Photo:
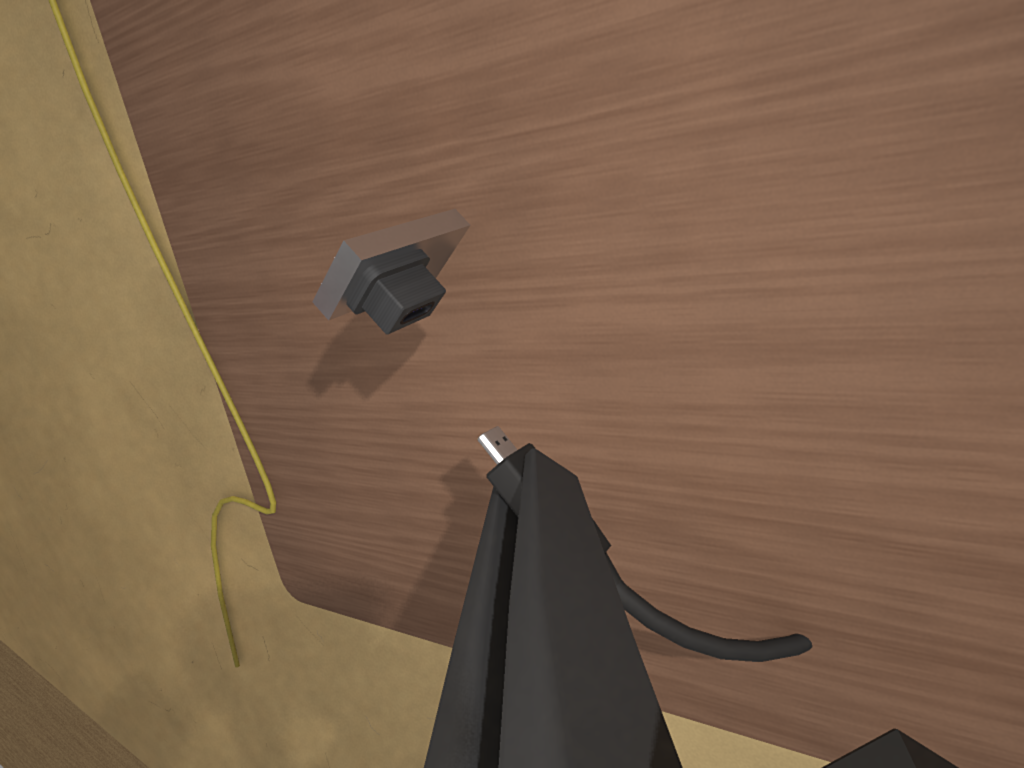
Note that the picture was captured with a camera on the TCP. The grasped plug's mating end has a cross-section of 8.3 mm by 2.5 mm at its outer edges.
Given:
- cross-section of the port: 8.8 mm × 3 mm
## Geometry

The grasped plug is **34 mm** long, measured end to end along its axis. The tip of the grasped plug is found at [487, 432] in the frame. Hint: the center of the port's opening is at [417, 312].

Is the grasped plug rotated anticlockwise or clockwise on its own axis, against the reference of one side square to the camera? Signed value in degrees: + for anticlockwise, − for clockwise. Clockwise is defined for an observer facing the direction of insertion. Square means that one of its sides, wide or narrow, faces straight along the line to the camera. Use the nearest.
+29
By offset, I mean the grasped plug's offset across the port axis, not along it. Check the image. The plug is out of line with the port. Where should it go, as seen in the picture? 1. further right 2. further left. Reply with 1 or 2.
1
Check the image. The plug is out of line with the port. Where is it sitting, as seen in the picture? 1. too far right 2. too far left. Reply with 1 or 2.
2
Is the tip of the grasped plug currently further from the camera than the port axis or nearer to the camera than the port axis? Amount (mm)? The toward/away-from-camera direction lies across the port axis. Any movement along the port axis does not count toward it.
5.0 mm further
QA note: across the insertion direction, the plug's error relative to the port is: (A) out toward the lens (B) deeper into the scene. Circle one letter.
B
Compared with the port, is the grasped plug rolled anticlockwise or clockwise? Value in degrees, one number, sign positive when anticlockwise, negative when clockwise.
-15
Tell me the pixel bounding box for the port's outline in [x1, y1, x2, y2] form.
[402, 304, 431, 321]
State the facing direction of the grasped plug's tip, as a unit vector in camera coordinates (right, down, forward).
[-0.63, -0.77, 0.14]
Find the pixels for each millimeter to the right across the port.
4.8
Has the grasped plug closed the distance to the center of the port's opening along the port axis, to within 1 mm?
No
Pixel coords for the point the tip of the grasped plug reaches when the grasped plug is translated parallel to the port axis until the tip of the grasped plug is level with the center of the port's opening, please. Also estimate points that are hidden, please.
[401, 336]
